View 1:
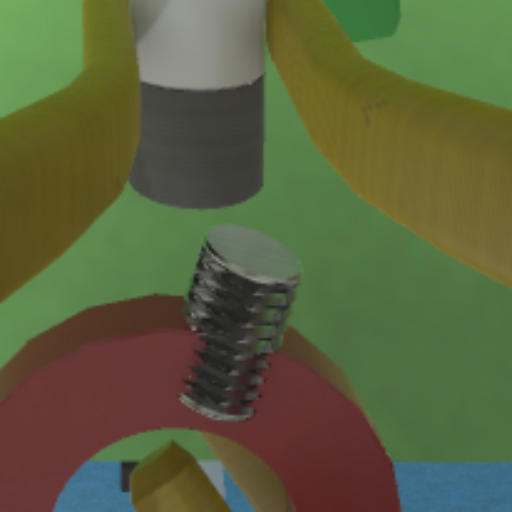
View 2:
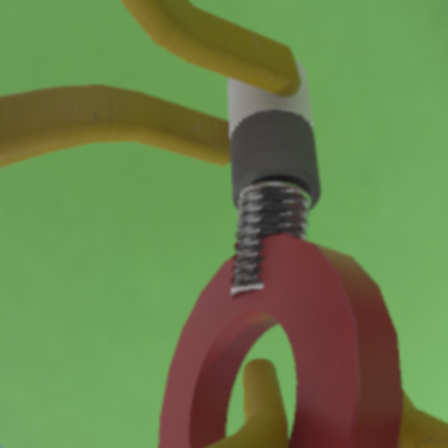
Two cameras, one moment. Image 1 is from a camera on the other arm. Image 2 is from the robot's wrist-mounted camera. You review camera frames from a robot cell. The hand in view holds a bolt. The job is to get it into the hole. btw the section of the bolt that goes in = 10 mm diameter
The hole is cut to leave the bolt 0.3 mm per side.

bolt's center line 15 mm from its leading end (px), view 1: (210, 391)
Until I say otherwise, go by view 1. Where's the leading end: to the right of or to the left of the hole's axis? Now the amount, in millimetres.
5.6 mm right
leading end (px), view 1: (253, 250)
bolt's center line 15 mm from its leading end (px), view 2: (266, 302)
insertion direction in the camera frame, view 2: [-0.04, -0.87, 0.49]
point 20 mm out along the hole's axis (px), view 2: (286, 315)
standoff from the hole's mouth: 5.0 mm
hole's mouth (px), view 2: (276, 198)
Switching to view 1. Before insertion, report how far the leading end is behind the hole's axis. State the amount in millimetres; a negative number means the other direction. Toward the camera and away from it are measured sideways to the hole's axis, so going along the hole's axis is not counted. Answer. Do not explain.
-3.4
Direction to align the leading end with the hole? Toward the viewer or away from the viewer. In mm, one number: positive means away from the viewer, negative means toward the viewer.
3.4
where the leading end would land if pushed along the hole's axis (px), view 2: (272, 168)
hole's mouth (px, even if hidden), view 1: (194, 181)
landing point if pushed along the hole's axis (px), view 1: (254, 199)
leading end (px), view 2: (275, 196)
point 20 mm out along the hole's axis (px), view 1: (194, 371)
